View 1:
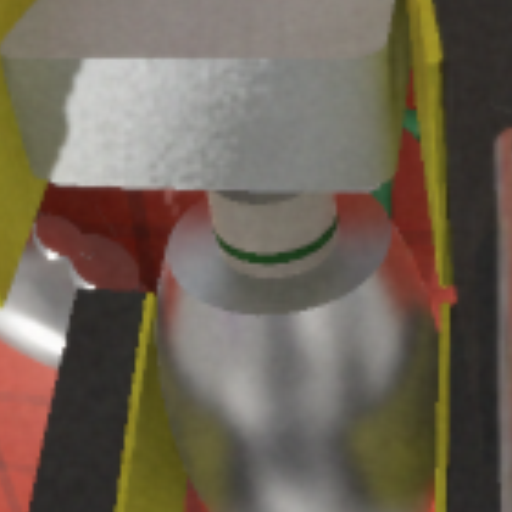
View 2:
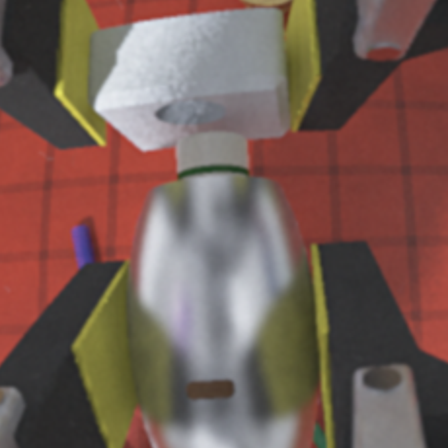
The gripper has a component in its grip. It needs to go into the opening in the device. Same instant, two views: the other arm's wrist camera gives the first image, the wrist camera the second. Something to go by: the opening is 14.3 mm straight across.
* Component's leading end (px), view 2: [211, 141]
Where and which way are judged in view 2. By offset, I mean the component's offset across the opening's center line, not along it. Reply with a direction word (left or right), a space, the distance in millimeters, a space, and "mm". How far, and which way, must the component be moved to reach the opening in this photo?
left 3.9 mm
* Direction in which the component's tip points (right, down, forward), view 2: [-0.07, -1.00, -0.02]
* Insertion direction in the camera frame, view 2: [-0.07, -1.00, -0.02]
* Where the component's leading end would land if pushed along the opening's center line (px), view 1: [260, 126]
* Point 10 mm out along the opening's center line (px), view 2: [192, 162]
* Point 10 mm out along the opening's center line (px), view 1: [237, 215]
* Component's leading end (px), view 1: [266, 167]
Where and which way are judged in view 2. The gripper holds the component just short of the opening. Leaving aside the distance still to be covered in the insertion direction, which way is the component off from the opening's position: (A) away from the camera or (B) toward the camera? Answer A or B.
A
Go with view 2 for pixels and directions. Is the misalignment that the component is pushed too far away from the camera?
Yes
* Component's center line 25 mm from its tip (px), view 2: [218, 267]
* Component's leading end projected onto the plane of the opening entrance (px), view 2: [210, 116]
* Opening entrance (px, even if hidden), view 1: [223, 141]
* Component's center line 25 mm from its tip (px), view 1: [294, 330]
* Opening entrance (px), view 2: [191, 113]
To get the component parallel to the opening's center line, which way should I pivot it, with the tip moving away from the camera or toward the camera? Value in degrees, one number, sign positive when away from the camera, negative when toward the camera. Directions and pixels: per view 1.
0
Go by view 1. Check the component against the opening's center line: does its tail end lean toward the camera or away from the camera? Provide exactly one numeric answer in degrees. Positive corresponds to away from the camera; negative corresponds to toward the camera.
0
